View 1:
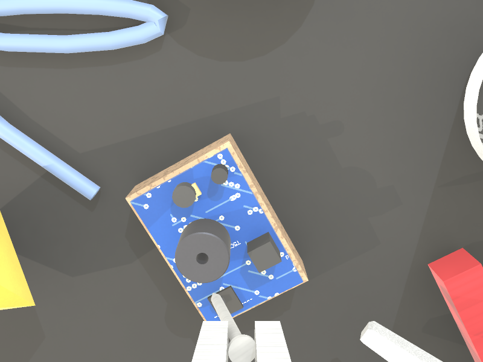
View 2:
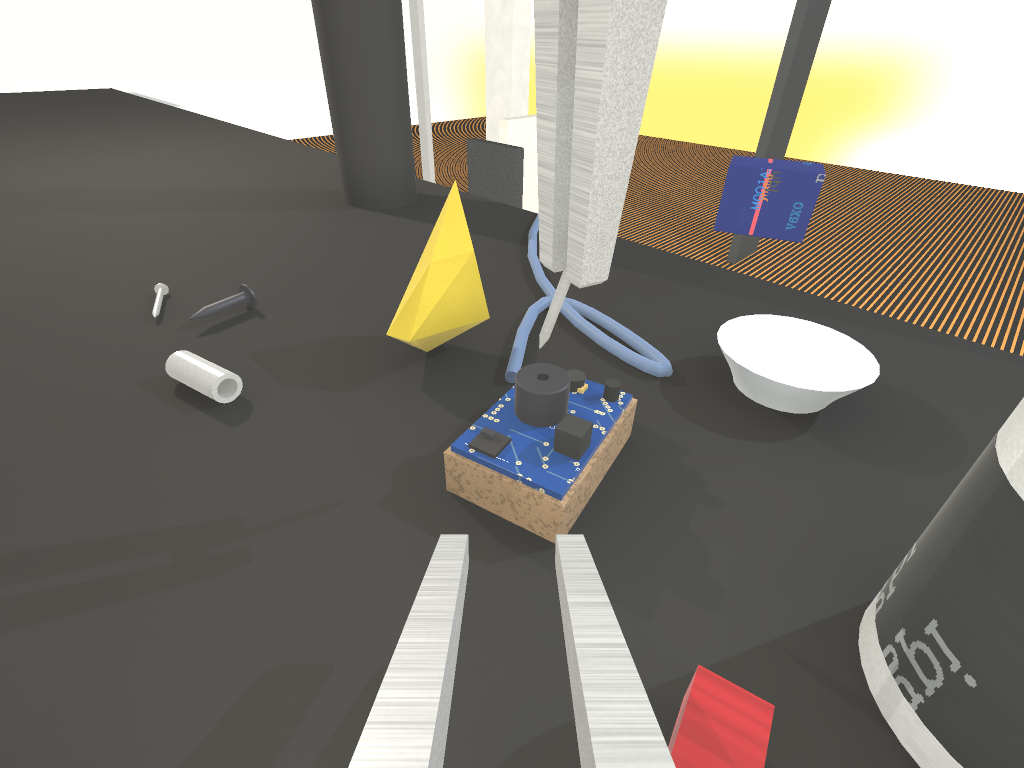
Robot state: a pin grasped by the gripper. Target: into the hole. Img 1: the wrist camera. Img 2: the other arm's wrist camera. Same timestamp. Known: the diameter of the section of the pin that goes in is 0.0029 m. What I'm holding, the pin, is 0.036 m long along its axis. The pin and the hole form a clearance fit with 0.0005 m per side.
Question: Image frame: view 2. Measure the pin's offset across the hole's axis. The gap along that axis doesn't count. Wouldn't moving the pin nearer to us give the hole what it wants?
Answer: No
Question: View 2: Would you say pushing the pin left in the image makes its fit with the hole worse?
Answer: Yes
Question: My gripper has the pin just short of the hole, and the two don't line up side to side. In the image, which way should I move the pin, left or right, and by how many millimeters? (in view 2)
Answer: Right, 1 mm
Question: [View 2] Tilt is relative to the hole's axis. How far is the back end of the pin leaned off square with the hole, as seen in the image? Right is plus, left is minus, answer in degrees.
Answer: 14°
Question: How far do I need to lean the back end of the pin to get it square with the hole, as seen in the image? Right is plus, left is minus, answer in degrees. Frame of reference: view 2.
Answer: -14°
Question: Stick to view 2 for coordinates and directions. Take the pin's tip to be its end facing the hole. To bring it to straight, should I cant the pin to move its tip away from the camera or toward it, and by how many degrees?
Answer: Tip toward the camera, 7°
